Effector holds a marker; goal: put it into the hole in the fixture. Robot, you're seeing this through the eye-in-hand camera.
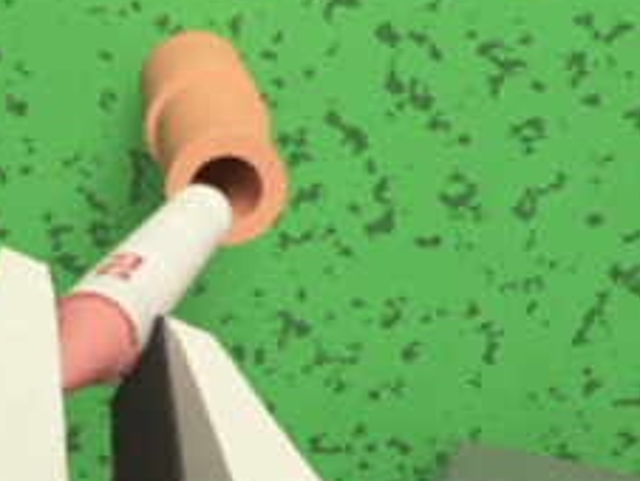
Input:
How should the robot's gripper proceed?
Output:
Swing the marker's rear end 11 degrees right and 14 degrees away from the camera, pivoting on its leading end. Move the marker 5.7 mm right and 1.6 mm towards the camera. Then guide it straight in.
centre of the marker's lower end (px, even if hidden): (199, 216)
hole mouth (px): (225, 189)
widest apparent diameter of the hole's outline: 75 px
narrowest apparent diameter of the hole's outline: 69 px
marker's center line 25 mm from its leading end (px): (172, 246)
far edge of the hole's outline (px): (235, 222)
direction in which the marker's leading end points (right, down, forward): [0.29, -0.18, 0.94]
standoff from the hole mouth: 4.9 mm
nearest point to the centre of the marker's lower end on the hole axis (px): (229, 199)
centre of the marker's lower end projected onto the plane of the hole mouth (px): (197, 206)
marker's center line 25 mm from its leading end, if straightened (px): (214, 275)
